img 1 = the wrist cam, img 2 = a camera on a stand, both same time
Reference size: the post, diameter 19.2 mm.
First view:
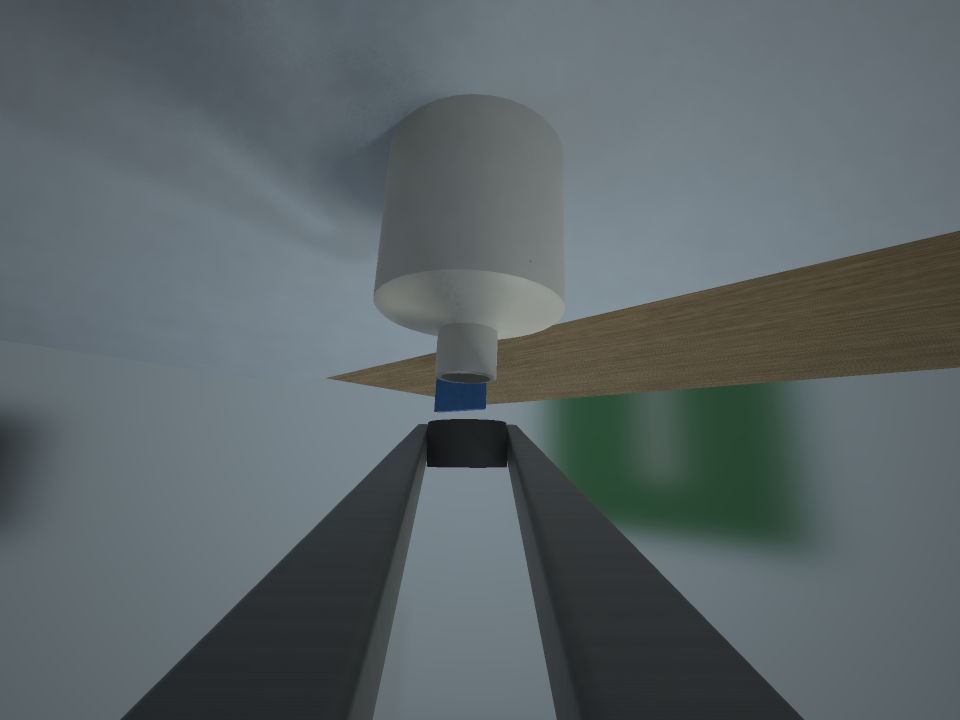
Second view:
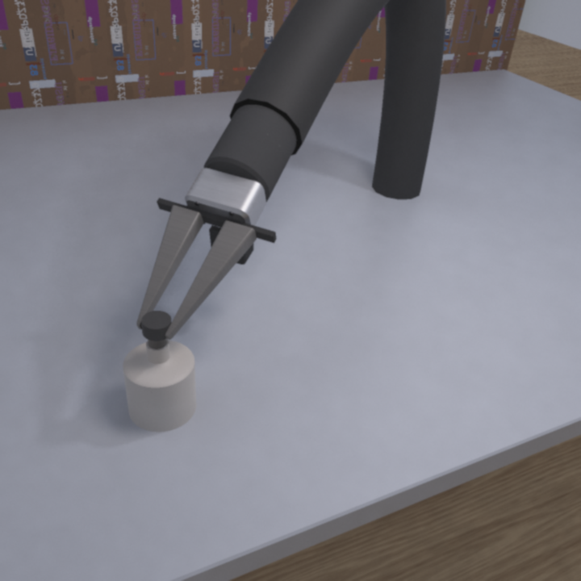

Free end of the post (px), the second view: (157, 343)
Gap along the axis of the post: 14 mm
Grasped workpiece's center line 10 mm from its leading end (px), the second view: (156, 322)
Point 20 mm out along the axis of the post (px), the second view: (155, 324)

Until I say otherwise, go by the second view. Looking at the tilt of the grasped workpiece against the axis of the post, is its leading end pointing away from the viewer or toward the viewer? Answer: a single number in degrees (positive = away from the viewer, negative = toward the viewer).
1
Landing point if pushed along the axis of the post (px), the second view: (158, 344)
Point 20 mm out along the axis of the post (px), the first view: (462, 443)

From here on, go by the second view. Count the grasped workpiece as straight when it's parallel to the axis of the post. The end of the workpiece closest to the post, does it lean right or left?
It leans left.

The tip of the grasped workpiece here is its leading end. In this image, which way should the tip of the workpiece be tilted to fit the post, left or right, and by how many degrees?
Right, 2 degrees
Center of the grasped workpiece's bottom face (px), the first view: (467, 422)
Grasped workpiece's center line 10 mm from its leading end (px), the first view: (467, 455)

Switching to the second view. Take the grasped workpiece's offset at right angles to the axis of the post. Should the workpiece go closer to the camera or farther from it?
Farther

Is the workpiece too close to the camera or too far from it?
Too close
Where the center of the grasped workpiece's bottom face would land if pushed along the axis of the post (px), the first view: (469, 379)
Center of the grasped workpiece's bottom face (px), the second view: (157, 331)
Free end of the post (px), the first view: (465, 378)
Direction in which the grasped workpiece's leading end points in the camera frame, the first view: [0.01, -0.97, 0.24]
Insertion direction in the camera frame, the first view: [0.05, -0.97, 0.24]
